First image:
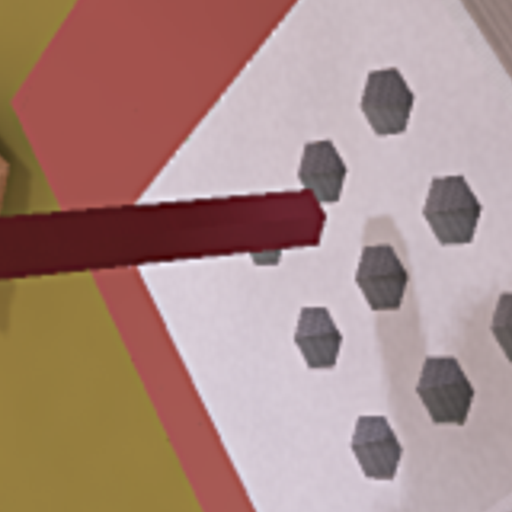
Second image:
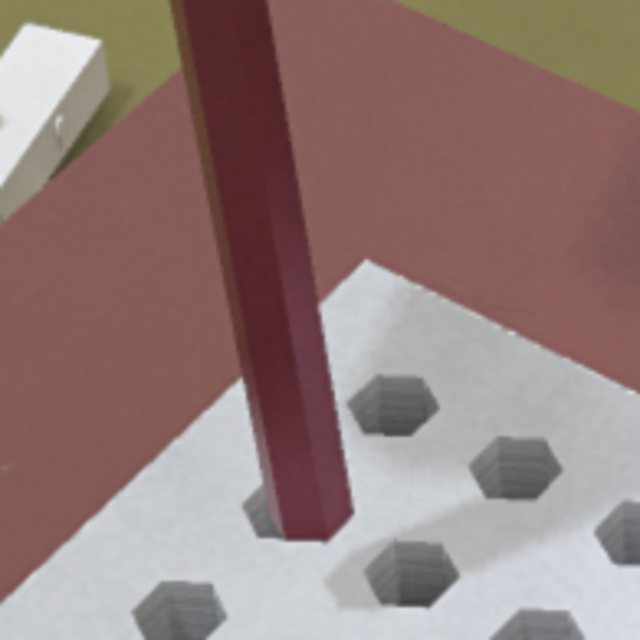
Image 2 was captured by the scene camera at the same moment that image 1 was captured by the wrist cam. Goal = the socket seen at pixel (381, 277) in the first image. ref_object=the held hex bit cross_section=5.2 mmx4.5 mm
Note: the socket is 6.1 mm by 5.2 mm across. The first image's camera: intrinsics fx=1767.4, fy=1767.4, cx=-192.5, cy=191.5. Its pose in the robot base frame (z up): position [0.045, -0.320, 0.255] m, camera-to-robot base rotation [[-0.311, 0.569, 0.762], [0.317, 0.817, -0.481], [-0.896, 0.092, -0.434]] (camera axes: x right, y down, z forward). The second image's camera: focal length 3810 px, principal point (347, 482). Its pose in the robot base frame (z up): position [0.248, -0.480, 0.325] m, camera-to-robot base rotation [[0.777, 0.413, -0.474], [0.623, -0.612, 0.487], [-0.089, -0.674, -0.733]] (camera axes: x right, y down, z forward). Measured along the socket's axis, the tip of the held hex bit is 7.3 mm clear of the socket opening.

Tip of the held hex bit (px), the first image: (306, 218)
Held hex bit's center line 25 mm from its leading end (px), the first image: (43, 244)
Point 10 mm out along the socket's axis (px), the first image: (284, 292)
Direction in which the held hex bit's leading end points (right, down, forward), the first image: [0.89, -0.07, 0.45]
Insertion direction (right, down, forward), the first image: [0.90, -0.09, 0.43]
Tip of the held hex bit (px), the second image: (312, 517)
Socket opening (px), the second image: (411, 574)
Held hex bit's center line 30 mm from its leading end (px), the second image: (243, 139)
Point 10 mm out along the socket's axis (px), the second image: (398, 462)
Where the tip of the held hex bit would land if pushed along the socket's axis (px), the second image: (323, 598)
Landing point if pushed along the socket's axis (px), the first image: (376, 209)
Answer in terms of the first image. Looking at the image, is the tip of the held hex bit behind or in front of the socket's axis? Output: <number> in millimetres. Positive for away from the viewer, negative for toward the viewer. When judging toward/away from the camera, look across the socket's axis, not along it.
-0.8
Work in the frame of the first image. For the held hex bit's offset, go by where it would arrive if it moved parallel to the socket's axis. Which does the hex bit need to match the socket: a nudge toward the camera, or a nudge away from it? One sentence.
It needs a nudge away from the camera.
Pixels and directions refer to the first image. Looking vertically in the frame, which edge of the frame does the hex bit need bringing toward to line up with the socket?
The bottom edge
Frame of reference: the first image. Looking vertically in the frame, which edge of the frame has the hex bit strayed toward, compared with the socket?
The top edge
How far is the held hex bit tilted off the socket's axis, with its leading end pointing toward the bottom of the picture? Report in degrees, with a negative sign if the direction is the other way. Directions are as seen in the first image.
1
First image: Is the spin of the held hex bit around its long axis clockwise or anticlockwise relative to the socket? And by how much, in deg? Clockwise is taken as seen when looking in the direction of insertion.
Anticlockwise, 2°
